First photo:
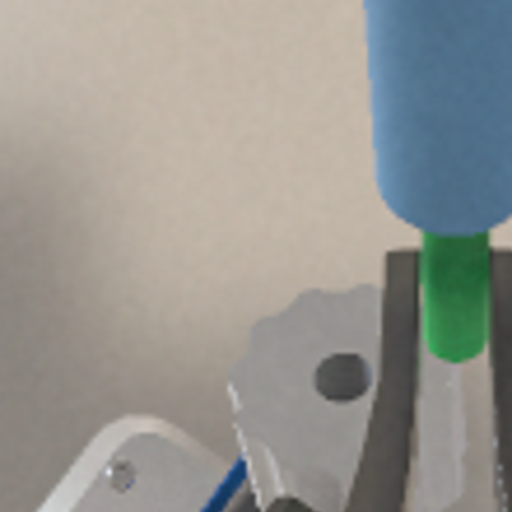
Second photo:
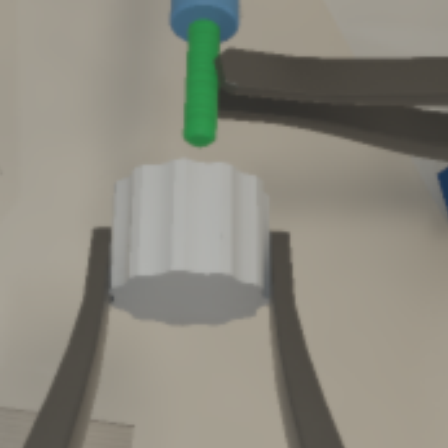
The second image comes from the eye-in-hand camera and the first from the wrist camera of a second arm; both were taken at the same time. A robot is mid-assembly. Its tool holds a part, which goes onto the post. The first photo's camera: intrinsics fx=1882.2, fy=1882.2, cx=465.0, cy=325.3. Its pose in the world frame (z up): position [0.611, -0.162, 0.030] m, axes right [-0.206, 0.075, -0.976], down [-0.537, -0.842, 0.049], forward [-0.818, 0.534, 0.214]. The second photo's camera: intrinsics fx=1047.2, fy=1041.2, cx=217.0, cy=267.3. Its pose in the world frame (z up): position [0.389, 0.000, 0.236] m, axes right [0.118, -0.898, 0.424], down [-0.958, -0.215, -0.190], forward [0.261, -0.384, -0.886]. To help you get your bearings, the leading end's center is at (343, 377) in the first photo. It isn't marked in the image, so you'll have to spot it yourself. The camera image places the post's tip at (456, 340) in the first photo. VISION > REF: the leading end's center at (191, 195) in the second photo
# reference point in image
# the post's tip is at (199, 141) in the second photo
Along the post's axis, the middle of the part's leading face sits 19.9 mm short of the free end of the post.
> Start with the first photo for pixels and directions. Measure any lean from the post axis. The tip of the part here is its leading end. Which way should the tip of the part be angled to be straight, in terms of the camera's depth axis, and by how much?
Toward the camera, 2.9°
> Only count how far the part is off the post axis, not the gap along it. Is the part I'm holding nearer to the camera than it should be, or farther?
It's farther than it should be.
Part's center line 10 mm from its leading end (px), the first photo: (352, 426)
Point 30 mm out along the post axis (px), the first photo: (457, 484)
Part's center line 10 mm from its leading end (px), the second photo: (189, 251)
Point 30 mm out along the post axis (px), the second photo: (193, 289)
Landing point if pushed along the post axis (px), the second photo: (195, 94)
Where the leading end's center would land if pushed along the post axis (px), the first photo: (332, 274)
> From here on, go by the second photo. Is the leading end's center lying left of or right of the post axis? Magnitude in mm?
1.1 mm left
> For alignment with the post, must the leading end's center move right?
Yes
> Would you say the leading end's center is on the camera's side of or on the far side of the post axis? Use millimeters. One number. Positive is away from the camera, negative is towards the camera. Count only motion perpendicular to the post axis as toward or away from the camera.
-14.5
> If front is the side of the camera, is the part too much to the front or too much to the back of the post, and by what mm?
Too much to the front, 14.5 mm.
